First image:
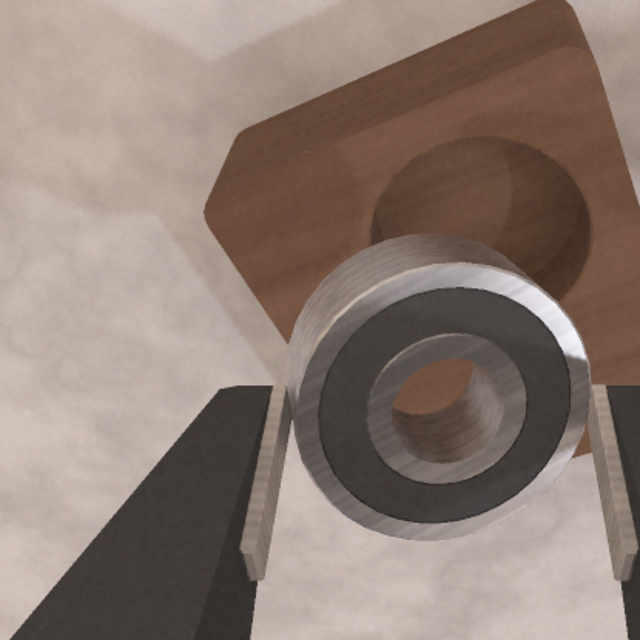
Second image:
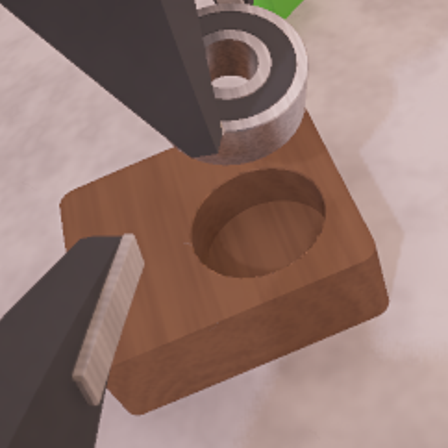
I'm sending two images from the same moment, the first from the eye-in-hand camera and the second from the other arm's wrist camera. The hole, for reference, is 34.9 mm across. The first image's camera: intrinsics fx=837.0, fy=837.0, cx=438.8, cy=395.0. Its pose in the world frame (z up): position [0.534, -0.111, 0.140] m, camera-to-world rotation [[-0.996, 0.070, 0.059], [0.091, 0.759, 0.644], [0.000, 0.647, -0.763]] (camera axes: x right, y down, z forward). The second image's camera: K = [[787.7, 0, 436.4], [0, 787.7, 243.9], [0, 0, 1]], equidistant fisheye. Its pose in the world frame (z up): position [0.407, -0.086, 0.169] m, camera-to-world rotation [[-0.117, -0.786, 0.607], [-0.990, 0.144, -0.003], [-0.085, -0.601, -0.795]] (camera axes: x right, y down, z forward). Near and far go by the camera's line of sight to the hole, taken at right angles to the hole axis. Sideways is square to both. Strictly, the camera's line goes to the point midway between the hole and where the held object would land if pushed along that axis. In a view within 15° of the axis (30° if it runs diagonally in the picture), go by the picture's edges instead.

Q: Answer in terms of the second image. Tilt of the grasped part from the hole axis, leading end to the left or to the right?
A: Left

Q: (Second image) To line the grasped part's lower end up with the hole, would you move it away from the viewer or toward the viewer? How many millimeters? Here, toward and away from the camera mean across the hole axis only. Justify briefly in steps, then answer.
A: The second image: leading end at [229, 99], hole at [256, 219]
The first image: leading end at [423, 367], hole at [480, 244]
Let g be the gap along the axis, d the offset away from the second image's camera, and s the offset to the right in the second image
s ≈ 4.4 mm
In the second image it looks 27.5 mm out along the axis: 0.68 g + 0.74 d - 0.01 s = 27.5
In the first image it looks -8.3 mm across the axis (right is positive): -0.95 d - 0.3 s = -8.3
Solving: g = 32.5 mm, d = 7.3 mm
Final answer: Toward, 7.3 mm

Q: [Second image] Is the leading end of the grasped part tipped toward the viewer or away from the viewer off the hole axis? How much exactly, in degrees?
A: Away, 18°

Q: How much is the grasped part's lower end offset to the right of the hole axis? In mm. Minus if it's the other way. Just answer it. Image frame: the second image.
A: 4.4

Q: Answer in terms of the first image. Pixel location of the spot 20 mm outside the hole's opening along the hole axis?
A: [485, 317]

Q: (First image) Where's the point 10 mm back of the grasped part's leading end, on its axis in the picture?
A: [441, 399]

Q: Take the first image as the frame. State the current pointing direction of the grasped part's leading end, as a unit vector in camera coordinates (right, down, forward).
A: [-0.22, -0.40, 0.89]

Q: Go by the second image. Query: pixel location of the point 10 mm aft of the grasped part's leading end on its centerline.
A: [228, 72]

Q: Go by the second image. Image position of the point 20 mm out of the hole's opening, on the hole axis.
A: [234, 165]

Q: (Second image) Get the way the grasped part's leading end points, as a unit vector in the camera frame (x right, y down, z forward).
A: [-0.19, 0.41, 0.89]

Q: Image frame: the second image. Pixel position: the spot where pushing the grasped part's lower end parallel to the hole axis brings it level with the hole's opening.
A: [264, 193]

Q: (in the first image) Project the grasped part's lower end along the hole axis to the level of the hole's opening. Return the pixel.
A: [426, 238]

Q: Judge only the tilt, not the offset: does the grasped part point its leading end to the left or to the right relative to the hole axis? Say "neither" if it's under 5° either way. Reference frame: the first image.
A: Left

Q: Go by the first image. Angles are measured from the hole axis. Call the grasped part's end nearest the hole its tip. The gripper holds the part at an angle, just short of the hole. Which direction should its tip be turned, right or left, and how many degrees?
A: Right, 13 degrees
